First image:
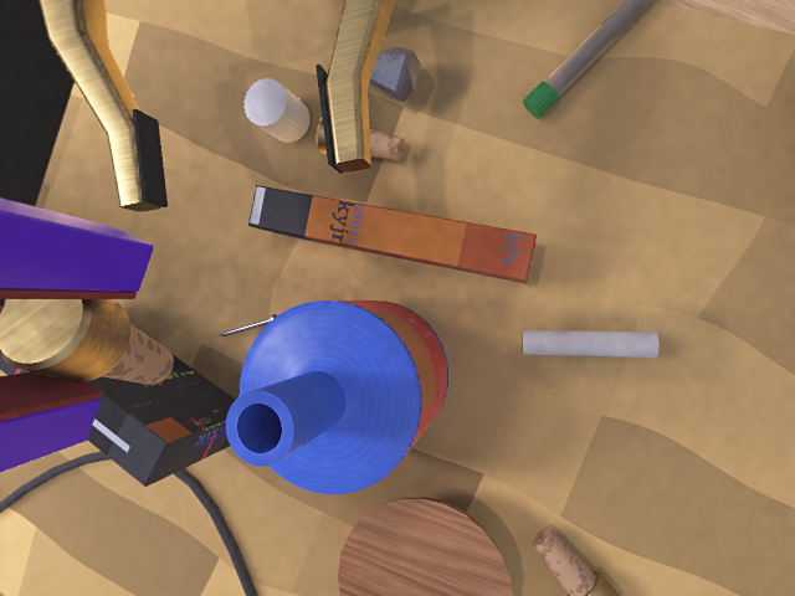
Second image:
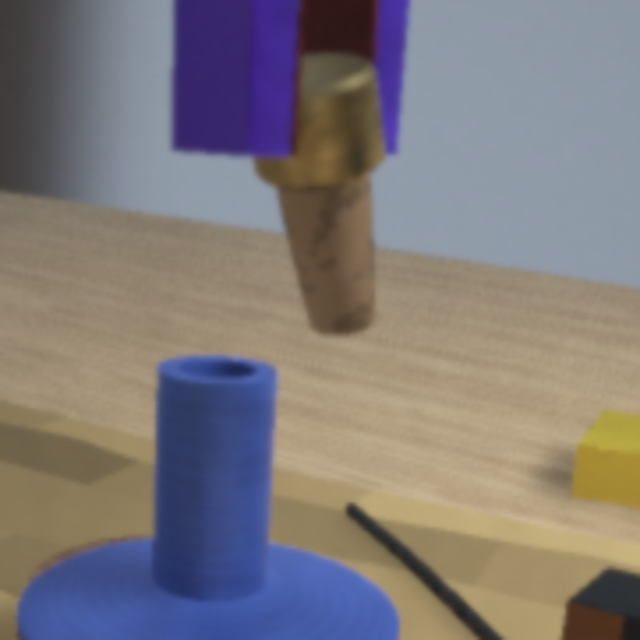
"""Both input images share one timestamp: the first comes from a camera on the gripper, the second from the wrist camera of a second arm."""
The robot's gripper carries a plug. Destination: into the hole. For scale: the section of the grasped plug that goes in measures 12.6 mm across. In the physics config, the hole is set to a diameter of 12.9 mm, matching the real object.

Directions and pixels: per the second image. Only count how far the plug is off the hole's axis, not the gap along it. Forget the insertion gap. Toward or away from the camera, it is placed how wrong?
Too much toward the camera
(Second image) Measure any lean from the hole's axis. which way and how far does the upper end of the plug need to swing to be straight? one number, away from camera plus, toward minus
+18.5°
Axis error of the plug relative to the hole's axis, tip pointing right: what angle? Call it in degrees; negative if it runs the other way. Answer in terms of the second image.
11.3
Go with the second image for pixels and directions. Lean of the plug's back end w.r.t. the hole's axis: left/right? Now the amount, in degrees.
11.3 degrees left
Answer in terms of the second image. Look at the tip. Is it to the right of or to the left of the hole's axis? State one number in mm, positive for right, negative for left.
18.5
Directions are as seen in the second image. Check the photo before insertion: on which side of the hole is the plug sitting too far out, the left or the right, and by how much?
The right, 18.5 mm
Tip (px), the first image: (154, 365)
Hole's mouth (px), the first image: (259, 428)
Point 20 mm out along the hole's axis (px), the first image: (211, 450)
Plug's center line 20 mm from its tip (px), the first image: (102, 344)
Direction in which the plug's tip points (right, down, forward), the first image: [0.09, 0.34, 0.94]
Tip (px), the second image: (342, 319)
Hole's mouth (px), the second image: (217, 368)
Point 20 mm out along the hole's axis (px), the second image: (223, 247)
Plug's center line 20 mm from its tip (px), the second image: (324, 191)
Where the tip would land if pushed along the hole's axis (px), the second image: (336, 407)
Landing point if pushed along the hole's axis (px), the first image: (189, 359)
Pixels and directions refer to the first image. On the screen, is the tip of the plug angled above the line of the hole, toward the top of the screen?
No
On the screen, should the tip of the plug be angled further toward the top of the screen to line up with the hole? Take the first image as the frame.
Yes
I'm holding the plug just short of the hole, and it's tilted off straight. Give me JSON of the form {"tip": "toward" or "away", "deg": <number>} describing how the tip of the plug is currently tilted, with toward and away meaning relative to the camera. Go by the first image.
{"tip": "away", "deg": 14.8}
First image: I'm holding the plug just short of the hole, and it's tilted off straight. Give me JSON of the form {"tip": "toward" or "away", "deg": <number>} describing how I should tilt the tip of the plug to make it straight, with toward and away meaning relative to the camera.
{"tip": "toward", "deg": 14.8}
